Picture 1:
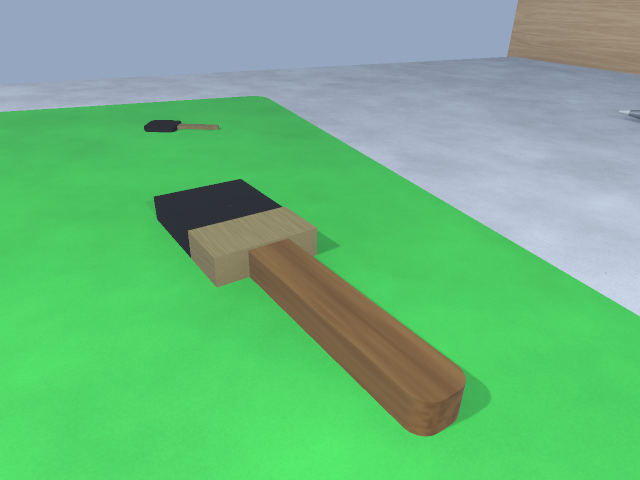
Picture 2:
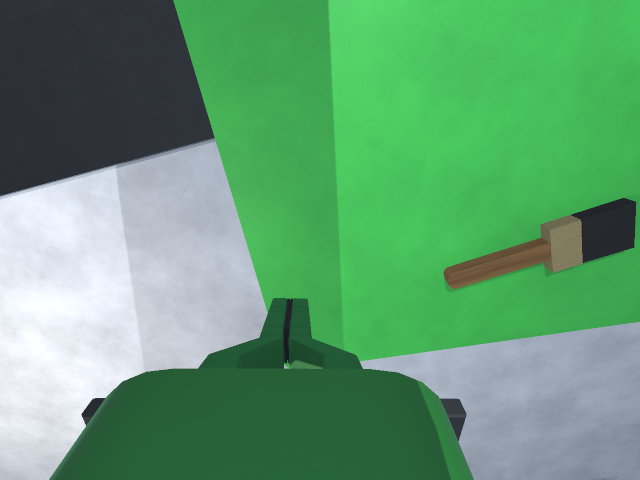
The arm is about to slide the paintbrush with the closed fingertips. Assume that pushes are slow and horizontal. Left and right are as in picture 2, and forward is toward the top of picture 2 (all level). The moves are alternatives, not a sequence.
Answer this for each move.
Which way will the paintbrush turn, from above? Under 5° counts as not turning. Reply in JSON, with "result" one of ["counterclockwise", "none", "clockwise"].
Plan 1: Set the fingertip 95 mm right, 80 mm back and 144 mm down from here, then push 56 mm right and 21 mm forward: {"result": "none"}
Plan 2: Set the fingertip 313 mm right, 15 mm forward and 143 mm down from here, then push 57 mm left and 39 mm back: {"result": "none"}
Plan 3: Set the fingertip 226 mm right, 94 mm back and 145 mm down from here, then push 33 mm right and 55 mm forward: {"result": "counterclockwise"}
